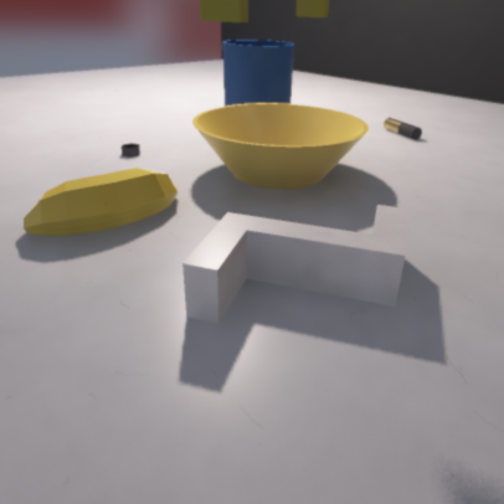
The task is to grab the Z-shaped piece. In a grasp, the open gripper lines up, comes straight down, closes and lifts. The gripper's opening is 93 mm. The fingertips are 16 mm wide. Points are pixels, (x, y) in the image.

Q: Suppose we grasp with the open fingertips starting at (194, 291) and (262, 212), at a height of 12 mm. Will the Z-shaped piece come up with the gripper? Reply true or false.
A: false
